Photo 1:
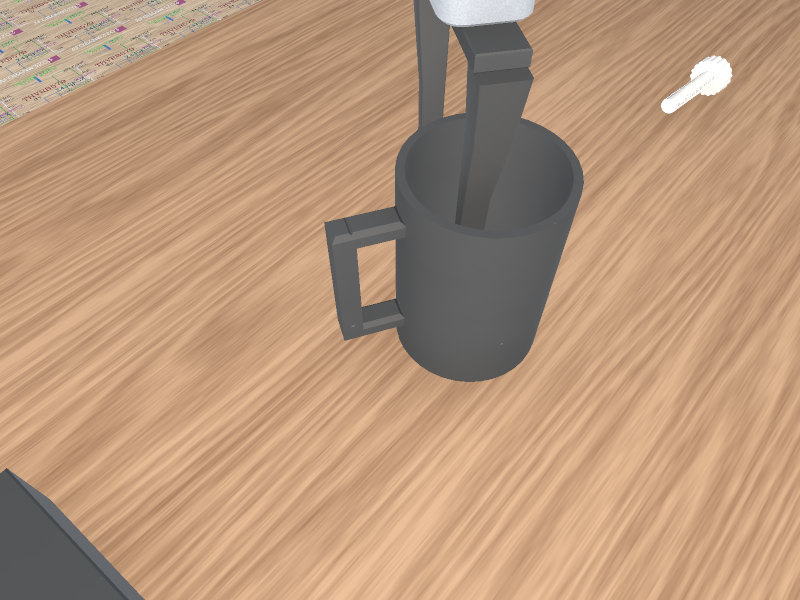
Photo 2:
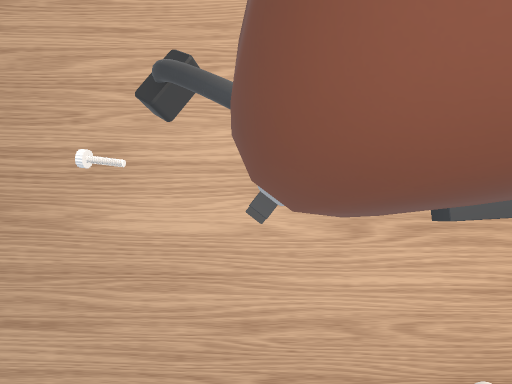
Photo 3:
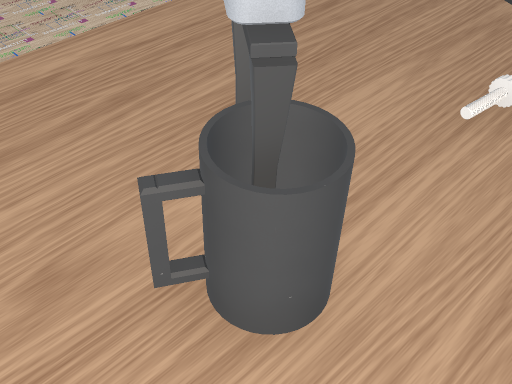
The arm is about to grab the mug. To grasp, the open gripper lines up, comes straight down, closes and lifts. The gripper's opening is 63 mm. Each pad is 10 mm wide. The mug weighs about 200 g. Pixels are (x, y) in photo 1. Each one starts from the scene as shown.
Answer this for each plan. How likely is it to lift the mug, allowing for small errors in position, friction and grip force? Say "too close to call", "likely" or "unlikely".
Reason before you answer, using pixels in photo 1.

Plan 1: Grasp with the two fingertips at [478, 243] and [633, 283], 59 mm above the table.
Way in: clear.
The fingers overlap it by 38 mm from their tips.
Width at the pads: 4 mm
Once gripped, the pads press on it about 5° from head-on.
Weight: about 200 g
Center of mass: [460, 268], 37 mm horizontally from the middle of where it's gripped
The pads can hold that.
Answer: likely

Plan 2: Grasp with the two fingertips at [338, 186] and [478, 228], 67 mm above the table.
Way in: clear.
The fingers overlap it by 30 mm from their tips.
Width at the pads: 3 mm
Once gripped, the pads press on it about 5° from head-on.
Weight: about 200 g
Center of mass: [460, 268], 28 mm horizontally from the middle of where it's gripped
The pads can hold that.
Answer: likely

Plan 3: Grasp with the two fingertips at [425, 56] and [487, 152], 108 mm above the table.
Way in: clear.
Between the pads: nothing. They close 11 mm short of it.
Answer: unlikely

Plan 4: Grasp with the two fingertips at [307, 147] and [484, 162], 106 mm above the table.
Way in: clear.
Between the pads: nothing. They close 9 mm short of it.
Answer: unlikely

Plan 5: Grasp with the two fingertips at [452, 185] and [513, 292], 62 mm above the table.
Way in: a finger hits the mug at [540, 226].
Answer: unlikely
